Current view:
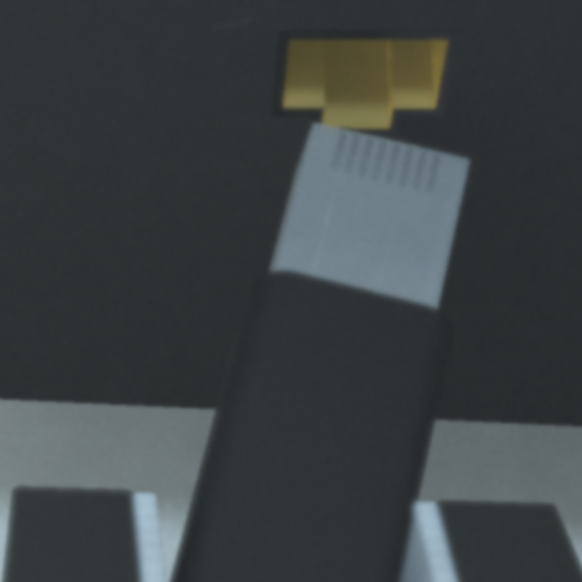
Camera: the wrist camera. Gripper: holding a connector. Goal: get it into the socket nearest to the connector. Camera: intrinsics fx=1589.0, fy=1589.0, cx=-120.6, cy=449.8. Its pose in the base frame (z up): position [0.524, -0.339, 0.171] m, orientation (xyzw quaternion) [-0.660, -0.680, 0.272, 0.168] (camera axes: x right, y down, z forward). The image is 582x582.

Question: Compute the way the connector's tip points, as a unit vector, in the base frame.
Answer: [-0.94, 0.27, 0.20]

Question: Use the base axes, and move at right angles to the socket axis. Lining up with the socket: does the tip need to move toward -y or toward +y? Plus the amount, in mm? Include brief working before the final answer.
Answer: Move to the right ≈ -1.2 mm, along [0.09, 0.99, 0.13]
Move away from the viewer ≈ 0.6 mm, along [0.01, 0.13, -0.99]
y: -1.2 × 0.99 + 0.6 × 0.13 = -1.1 mm
=> -y, 1.1 mm

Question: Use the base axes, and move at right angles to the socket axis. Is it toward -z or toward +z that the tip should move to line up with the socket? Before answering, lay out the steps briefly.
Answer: Move to the right ≈ -1.2 mm, along [0.09, 0.99, 0.13]
Move away from the viewer ≈ 0.6 mm, along [0.01, 0.13, -0.99]
z: -1.2 × 0.13 + 0.6 × -0.99 = -0.8 mm
=> -z

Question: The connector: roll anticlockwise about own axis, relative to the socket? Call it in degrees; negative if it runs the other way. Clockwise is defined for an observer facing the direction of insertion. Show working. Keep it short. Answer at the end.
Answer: Across its tip, its midline runs from [305, 145] to [457, 181]
Matched to the socket, that would run from [303, 151] to [459, 175]
So it's rolled about 8° clockwise
=> -8

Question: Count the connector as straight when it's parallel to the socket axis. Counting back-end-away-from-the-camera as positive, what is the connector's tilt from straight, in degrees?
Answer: 10 degrees

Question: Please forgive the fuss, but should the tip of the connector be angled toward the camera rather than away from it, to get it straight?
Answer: No

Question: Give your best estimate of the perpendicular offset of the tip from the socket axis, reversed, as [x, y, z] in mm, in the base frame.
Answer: [-0.1, -1.1, -0.8]

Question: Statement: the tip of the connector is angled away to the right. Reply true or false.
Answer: true

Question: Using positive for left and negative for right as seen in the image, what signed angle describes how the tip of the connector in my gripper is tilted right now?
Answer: -12°

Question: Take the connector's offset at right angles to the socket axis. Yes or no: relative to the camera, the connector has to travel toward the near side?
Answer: No

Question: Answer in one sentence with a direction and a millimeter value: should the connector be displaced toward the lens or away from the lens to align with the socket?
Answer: It should be displaced 0.6 mm away from the lens.
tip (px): [380, 163]
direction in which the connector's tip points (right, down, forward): [0.31, -0.88, 0.36]
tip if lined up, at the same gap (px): [364, 170]
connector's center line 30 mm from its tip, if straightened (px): [389, 484]
